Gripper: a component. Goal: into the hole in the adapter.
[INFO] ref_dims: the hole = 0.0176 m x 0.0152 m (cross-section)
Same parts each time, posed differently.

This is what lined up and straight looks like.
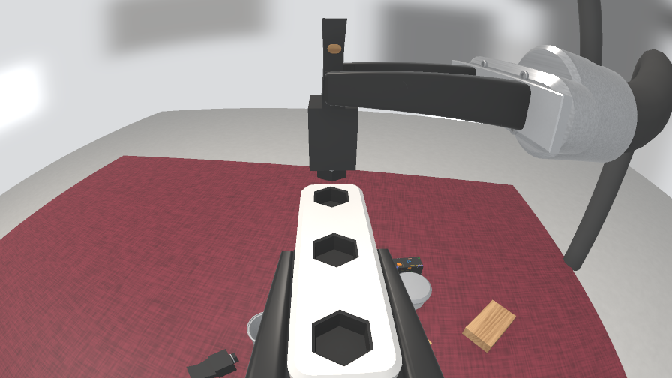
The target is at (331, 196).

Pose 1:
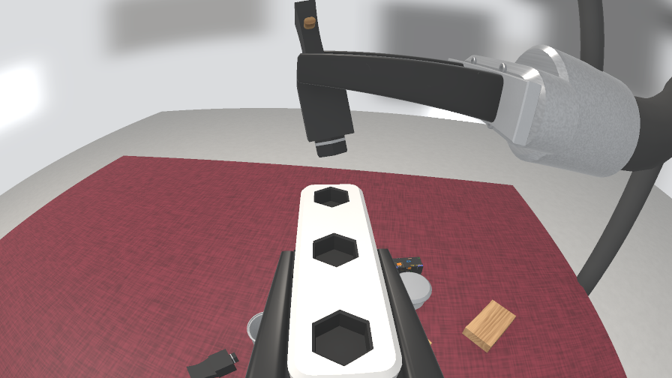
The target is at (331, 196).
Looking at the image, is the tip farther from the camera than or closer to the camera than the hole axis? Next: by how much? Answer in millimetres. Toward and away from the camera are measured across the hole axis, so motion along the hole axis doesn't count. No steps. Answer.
farther, 2 mm

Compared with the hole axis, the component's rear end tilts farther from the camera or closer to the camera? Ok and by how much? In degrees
farther, 16.2 deg

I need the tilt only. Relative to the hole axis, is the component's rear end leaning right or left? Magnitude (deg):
left, 11.5 deg
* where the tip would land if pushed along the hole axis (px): (331, 194)

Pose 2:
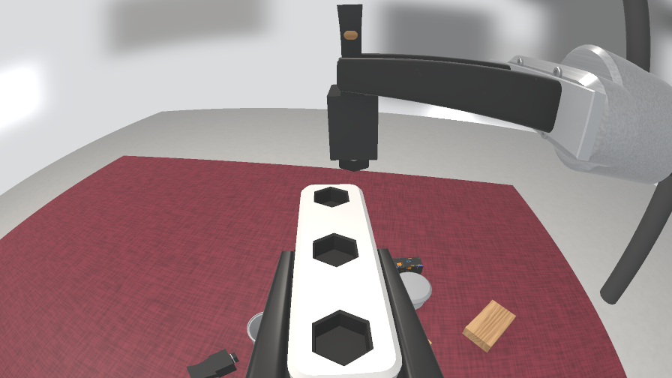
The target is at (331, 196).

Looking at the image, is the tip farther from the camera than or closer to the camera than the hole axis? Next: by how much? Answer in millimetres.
0 mm

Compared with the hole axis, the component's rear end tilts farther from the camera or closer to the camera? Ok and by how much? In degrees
closer, 1.0 deg

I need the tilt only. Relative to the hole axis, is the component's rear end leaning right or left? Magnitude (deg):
left, 3.1 deg
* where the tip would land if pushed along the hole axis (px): (352, 197)

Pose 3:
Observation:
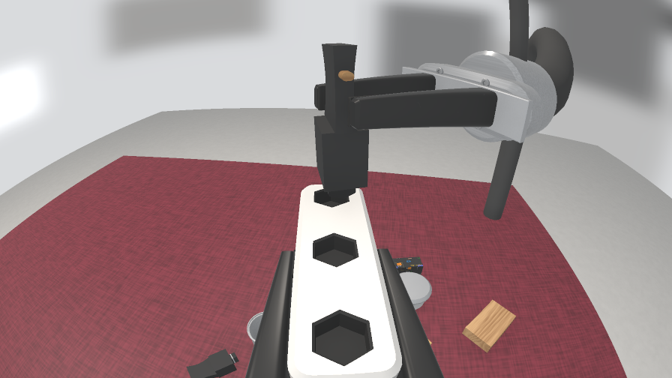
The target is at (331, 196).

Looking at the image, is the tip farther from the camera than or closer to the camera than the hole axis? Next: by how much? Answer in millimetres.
farther, 1 mm

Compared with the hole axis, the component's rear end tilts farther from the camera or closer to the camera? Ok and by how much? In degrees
closer, 0.9 deg

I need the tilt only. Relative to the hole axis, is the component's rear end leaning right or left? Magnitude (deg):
left, 2.2 deg
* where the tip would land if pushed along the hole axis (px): (340, 195)

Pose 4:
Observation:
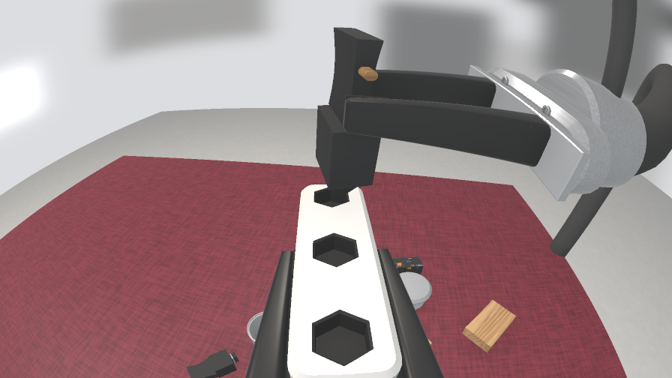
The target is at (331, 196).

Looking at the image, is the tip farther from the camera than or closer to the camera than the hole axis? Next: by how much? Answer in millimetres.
closer, 2 mm

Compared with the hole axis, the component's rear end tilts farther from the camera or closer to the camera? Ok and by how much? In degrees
closer, 9.1 deg

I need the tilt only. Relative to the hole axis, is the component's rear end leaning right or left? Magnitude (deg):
right, 3.3 deg
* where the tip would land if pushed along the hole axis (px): (340, 198)

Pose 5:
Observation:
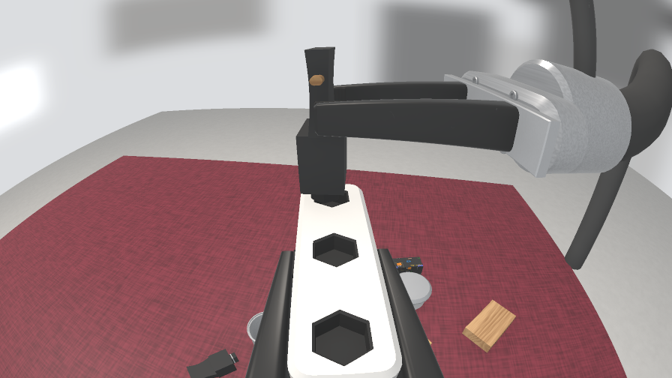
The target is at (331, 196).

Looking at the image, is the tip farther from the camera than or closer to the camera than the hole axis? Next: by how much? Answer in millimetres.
0 mm

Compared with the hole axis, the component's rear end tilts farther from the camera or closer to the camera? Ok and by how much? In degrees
closer, 0.1 deg

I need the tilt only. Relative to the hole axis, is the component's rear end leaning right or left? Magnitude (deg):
left, 1.4 deg
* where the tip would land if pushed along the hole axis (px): (325, 196)

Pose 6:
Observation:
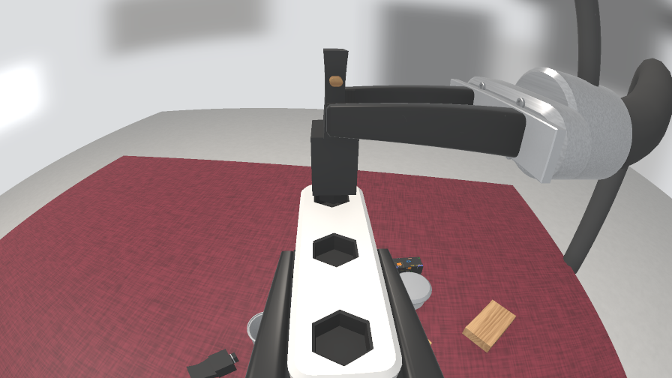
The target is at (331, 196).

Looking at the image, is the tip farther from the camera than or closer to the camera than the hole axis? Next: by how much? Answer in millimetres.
0 mm

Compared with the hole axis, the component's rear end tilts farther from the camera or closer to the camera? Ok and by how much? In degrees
farther, 0.2 deg

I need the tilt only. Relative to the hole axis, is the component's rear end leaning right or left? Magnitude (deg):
left, 0.1 deg
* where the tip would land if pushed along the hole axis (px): (332, 196)

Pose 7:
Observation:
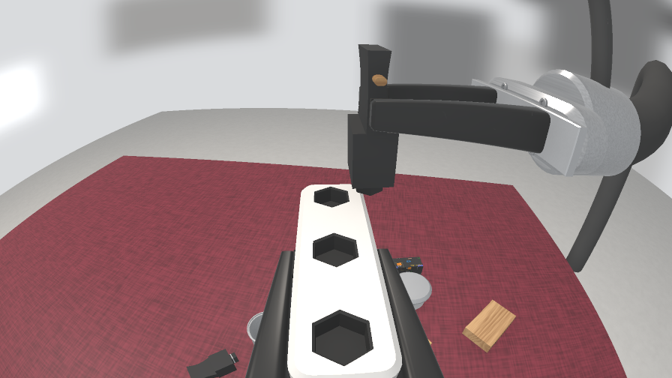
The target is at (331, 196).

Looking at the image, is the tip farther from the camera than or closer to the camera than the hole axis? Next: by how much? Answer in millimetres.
farther, 7 mm

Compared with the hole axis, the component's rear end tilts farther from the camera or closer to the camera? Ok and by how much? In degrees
closer, 3.6 deg

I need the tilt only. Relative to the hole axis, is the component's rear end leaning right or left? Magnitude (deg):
left, 1.6 deg
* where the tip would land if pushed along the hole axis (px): (368, 190)
